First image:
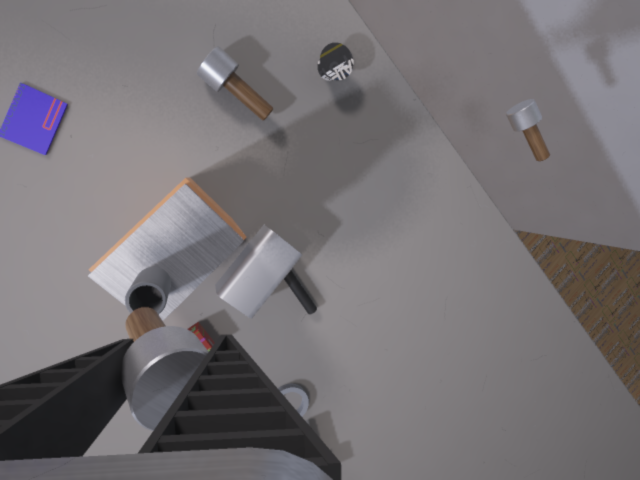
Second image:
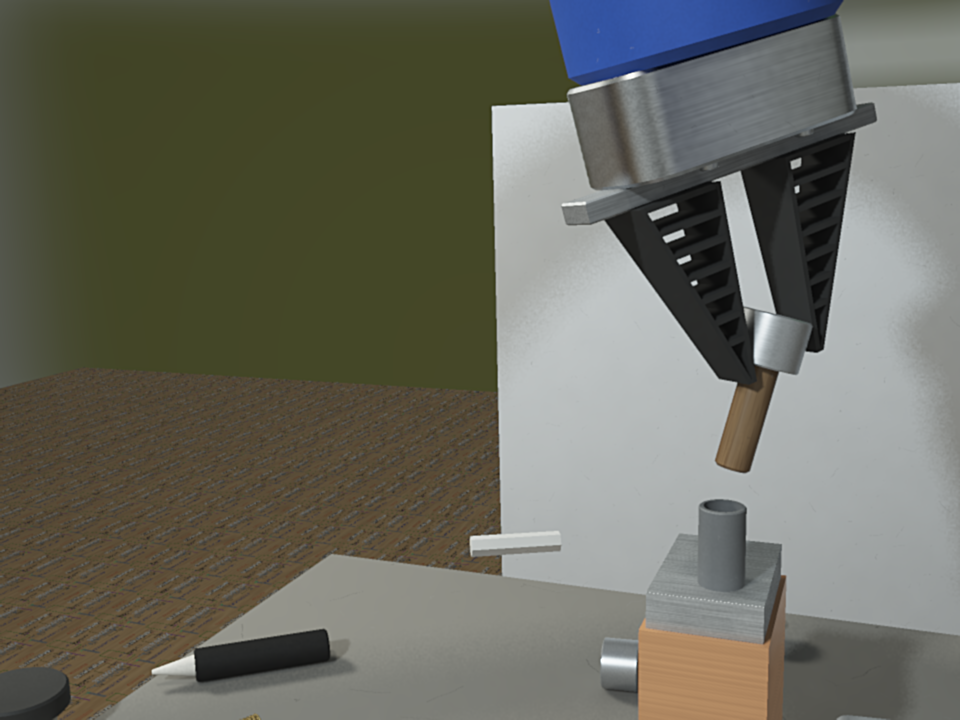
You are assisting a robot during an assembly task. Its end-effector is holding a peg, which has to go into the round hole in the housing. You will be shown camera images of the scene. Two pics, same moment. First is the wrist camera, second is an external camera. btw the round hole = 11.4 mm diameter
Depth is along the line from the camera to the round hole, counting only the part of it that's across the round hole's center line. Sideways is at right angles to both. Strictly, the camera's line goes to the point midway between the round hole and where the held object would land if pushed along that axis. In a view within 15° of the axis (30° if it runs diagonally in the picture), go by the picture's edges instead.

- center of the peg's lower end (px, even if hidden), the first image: (142, 321)
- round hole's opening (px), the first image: (145, 300)
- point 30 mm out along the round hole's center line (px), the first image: (132, 331)
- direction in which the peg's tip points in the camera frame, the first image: [-0.55, -0.18, 0.82]
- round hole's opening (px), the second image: (722, 506)
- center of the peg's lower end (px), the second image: (731, 468)
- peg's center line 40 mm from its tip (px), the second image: (769, 337)
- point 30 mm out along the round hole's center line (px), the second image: (724, 408)
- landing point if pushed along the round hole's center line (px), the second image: (730, 509)
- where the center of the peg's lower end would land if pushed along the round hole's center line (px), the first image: (147, 309)

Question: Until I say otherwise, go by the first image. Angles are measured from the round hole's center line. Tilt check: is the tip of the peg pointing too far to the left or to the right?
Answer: left

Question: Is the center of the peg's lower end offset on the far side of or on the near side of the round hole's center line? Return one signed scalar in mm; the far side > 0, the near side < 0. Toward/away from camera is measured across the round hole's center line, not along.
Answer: 3.2

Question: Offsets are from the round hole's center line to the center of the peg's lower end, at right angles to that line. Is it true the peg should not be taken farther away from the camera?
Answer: Yes
